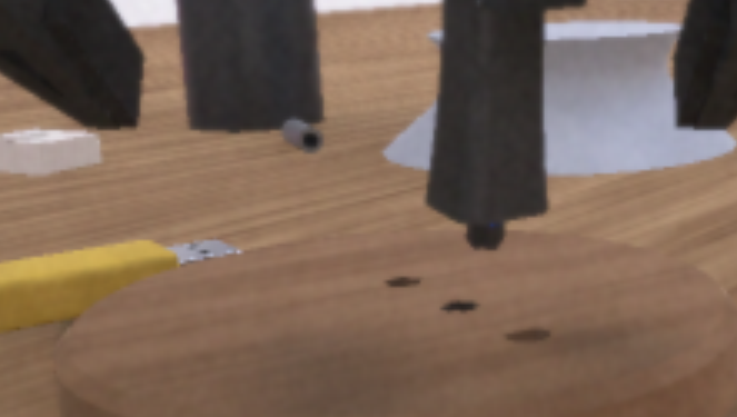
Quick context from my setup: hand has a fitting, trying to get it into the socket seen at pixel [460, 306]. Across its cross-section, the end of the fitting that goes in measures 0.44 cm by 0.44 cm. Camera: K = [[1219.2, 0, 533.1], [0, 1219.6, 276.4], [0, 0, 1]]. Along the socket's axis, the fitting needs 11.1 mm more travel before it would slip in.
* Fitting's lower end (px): (485, 245)
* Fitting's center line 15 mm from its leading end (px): (489, 123)
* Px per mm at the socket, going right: 7.6
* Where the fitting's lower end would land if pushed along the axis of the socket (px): (488, 334)
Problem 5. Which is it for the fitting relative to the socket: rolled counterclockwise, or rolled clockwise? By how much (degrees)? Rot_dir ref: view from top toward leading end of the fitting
Hard to tell from this view: probably between 14° clockwise and 28° counterclockwise. I'd look again from closer, or from another side.
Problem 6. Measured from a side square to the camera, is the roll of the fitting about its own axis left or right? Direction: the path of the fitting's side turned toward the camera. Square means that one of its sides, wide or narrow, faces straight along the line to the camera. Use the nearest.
Right
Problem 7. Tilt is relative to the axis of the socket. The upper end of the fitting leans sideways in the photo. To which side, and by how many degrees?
Right, 4°
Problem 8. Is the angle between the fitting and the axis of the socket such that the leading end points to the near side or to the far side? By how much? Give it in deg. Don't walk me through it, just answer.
8° to the far side
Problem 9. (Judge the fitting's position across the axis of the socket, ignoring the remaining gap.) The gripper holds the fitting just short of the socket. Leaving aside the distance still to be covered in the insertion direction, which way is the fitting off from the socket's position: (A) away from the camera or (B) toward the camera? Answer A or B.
B
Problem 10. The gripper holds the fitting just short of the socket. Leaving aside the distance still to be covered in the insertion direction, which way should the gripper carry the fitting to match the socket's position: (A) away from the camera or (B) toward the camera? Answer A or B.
A
